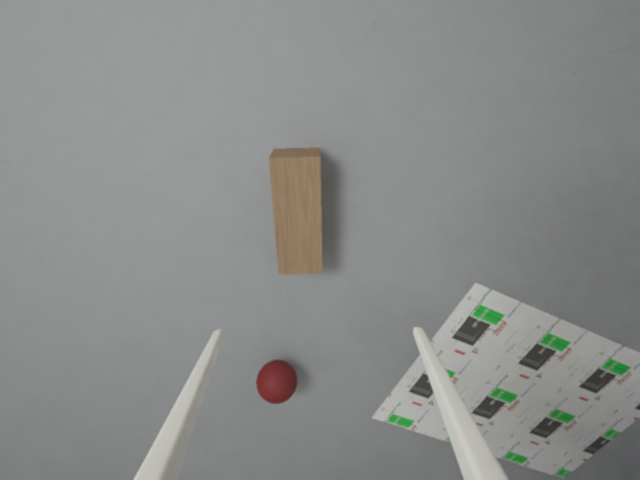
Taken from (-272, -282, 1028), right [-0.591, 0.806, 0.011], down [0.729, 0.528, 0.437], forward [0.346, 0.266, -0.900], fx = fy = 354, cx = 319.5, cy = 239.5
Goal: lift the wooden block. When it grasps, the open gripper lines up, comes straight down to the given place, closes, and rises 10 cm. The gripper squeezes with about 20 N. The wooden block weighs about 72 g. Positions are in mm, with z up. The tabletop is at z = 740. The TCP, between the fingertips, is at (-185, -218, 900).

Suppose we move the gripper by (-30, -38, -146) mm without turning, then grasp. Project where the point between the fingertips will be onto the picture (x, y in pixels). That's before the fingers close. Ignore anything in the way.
(300, 157)

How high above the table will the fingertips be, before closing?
15 mm

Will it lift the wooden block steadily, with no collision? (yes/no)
yes
